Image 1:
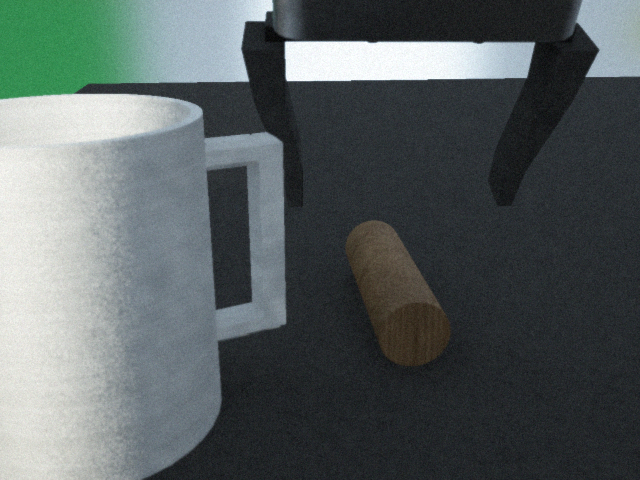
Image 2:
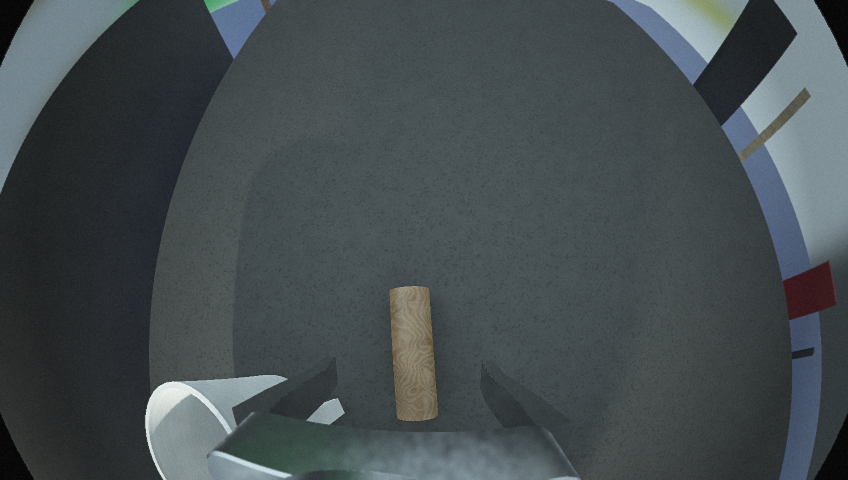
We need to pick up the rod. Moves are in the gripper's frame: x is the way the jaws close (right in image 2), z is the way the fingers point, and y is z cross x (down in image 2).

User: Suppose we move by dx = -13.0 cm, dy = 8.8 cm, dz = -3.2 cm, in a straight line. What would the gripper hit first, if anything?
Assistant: The mug

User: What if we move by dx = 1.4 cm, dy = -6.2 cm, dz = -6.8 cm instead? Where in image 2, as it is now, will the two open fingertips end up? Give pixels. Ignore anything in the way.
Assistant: [298, 275] and [577, 275]

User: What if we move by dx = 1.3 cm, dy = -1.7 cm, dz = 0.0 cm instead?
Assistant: [358, 344] and [507, 344]
